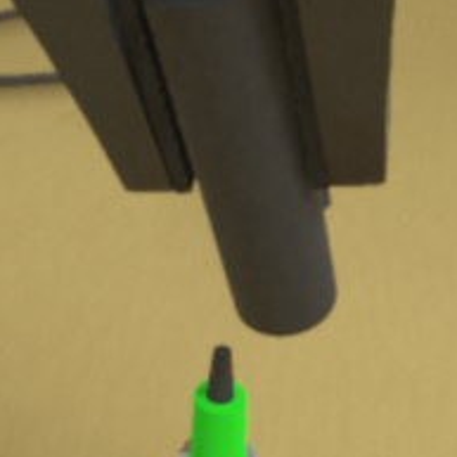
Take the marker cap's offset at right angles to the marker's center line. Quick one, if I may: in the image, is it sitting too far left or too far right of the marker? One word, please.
right
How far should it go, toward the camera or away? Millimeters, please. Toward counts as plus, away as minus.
-1.9 mm
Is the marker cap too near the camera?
Yes
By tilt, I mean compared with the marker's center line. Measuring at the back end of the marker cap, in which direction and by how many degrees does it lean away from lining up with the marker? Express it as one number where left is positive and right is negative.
+12°
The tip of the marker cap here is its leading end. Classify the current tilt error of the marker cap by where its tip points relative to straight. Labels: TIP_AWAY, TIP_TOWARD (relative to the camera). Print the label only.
TIP_AWAY
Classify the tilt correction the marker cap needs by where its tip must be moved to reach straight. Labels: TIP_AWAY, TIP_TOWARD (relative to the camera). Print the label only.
TIP_TOWARD
